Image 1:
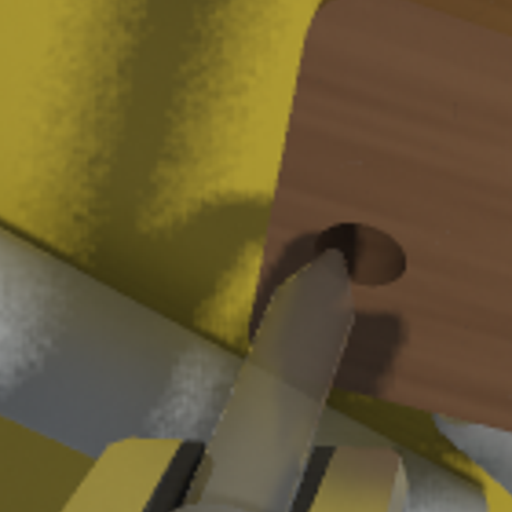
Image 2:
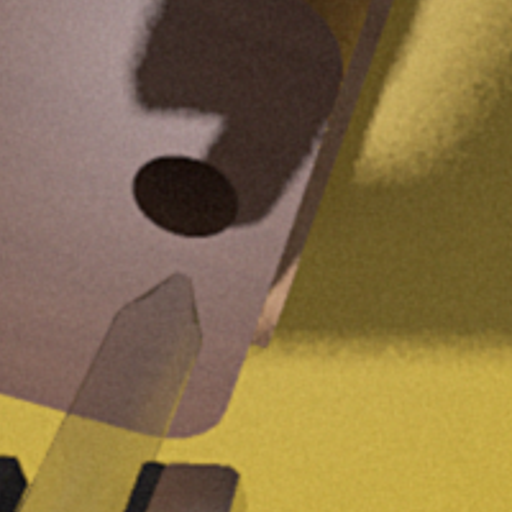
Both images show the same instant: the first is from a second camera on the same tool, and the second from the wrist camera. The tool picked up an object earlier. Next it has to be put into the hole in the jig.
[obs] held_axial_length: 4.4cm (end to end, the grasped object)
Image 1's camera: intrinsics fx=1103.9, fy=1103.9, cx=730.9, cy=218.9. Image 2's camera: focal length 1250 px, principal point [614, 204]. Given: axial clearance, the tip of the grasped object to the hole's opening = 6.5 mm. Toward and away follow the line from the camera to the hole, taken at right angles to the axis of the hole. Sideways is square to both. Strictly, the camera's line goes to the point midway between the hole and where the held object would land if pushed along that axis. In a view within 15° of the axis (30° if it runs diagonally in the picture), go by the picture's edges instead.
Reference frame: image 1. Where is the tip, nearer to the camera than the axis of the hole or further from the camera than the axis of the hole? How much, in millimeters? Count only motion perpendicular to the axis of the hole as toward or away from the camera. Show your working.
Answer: Image 1: tip at [334, 255], hole at [361, 255]
Image 2: tip at [181, 280], hole at [185, 197]
Let g be the gap along the axis, d the offset away from image 1's camera, and s the offset to the right in image 1
s ≈ -3.0 mm
In image 1 it looks 1.0 mm out along the axis: 0.75 g + 0.66 d + 0.01 s = 1.0
In image 2 it looks 8.6 mm out along the axis: 0.66 g - 0.75 d + 0.05 s = 8.6
Solving: g = 6.6 mm, d = -5.9 mm
So: 5.9 mm nearer
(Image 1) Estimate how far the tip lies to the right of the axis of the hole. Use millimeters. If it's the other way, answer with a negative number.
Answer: -3.0
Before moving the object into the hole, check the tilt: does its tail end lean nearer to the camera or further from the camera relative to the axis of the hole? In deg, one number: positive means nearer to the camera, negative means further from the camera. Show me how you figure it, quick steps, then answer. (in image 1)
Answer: Tip at [334, 255]
30 mm back along its center line: [253, 461]
If it were straight, that would be at [252, 463]
The difference has a component of 2.4 px nearer to the camera
At about 5.25 px/mm, that's 2.4 / 5.25 = 0.5 mm
Its tail end leans asin(0.5 / 30) = 1° that way, so its tip points further from the camera
So: 1
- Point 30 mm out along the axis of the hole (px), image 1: [290, 448]
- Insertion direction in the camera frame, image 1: [0.02, -0.69, 0.73]
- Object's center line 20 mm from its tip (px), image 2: [120, 416]
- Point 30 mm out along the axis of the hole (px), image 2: [91, 392]
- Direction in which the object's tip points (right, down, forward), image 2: [0.03, -0.62, 0.79]
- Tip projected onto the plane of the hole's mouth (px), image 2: [197, 243]
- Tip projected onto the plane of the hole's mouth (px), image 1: [348, 218]
